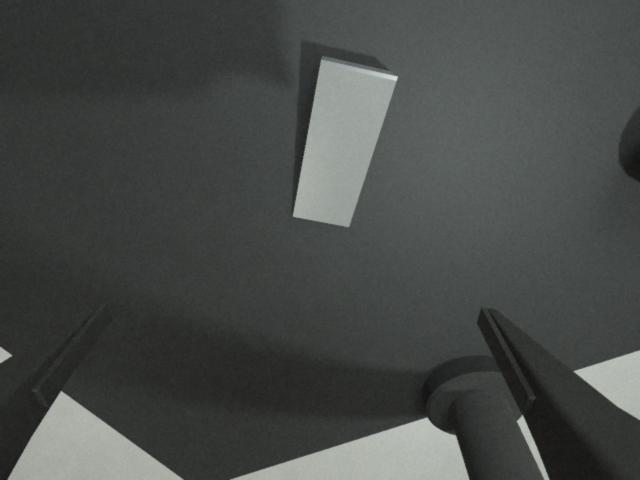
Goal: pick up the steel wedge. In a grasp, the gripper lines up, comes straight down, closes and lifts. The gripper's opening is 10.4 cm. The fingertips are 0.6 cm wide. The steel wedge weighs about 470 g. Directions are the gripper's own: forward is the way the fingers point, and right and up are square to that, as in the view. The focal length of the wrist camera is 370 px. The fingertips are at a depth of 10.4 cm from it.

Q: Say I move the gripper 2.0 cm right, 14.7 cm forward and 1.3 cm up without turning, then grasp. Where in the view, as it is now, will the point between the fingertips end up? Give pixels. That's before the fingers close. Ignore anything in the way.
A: (345, 133)

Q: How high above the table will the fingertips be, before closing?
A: 0.5 cm

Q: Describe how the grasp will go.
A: It's held firmly, and lifts cleanly.
